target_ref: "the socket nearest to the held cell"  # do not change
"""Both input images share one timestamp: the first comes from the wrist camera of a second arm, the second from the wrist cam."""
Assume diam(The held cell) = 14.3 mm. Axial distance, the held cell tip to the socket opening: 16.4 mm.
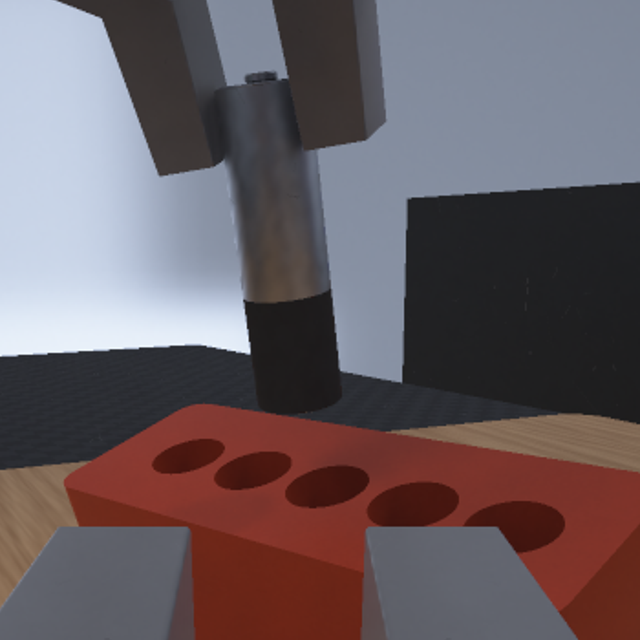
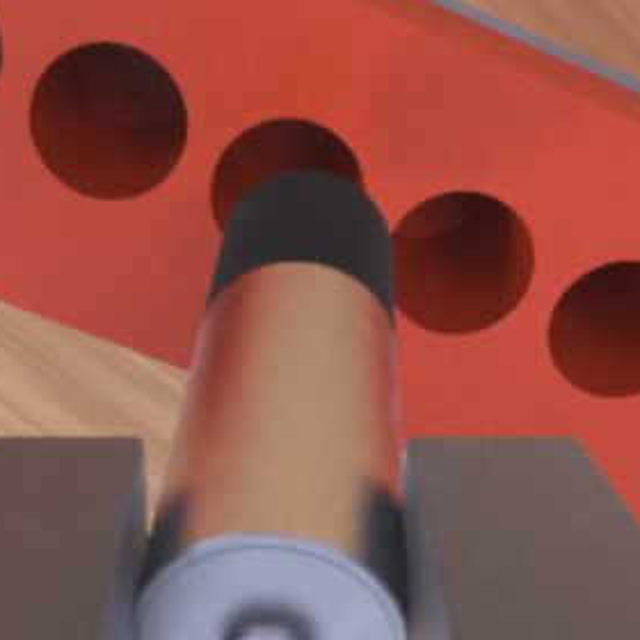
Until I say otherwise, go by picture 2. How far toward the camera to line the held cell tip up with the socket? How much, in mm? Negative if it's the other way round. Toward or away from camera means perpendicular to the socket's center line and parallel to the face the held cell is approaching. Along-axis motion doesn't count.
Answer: 0
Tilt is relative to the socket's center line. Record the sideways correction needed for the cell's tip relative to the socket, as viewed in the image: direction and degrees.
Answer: Left, 4°
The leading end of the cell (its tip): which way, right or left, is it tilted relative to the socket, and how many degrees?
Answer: Right, 4°
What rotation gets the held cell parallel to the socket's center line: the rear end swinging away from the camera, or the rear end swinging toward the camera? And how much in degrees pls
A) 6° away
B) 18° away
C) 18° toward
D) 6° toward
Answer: D
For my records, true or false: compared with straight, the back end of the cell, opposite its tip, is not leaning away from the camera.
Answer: False
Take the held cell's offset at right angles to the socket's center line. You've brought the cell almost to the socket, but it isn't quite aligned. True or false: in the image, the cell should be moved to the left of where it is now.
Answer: True
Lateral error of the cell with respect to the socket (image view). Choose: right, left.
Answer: Right
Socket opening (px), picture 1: [326, 486]
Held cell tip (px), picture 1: [300, 401]
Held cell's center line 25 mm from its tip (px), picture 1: [282, 251]
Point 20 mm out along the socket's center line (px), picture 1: [303, 381]
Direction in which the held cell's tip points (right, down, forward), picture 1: [0.12, 0.92, 0.38]
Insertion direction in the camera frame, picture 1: [0.21, 0.87, 0.44]
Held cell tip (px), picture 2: [306, 248]
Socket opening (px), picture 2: [287, 195]
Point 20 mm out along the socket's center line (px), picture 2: [290, 261]
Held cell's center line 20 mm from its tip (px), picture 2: [295, 362]
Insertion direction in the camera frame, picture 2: [0.00, -0.40, 0.91]
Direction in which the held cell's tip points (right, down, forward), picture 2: [0.06, -0.49, 0.87]
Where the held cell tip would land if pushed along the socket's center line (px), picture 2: [302, 196]
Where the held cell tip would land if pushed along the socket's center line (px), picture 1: [319, 485]
